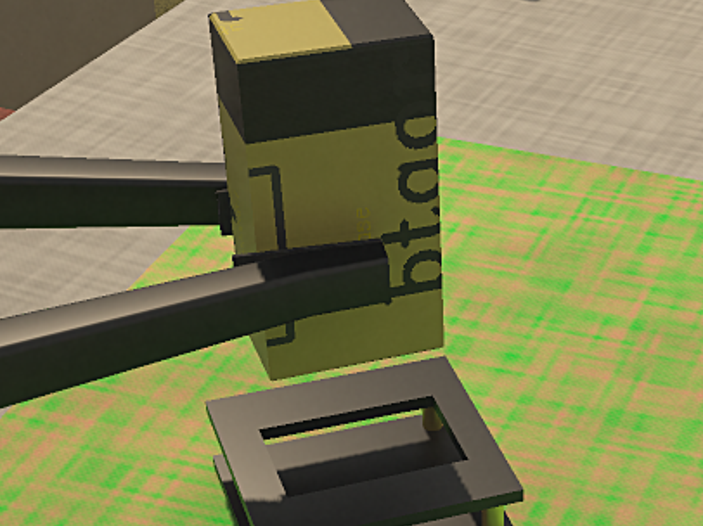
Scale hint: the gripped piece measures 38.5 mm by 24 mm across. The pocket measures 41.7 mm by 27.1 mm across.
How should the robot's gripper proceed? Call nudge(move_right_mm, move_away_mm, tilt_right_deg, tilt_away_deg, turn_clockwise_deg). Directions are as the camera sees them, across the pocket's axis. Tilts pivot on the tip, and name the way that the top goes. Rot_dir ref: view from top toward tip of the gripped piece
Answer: nudge(2.6, -1.4, 0, 0, 1)
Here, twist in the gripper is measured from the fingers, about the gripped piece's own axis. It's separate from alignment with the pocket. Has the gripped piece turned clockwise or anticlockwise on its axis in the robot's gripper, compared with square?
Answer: anticlockwise
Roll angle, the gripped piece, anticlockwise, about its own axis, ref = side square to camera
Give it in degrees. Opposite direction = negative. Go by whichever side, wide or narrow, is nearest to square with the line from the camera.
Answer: 14
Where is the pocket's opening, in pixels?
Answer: (362, 444)
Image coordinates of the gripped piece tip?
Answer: (343, 337)
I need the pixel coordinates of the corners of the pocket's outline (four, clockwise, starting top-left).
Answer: (258, 429), (432, 395), (468, 459), (287, 497)
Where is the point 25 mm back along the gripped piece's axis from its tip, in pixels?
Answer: (335, 236)
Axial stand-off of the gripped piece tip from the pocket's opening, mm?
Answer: 28 mm
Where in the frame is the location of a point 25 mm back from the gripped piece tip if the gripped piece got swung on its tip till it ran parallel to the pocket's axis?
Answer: (335, 236)
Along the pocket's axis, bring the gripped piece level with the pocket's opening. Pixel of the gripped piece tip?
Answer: (351, 441)
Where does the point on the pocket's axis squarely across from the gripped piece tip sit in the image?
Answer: (355, 339)
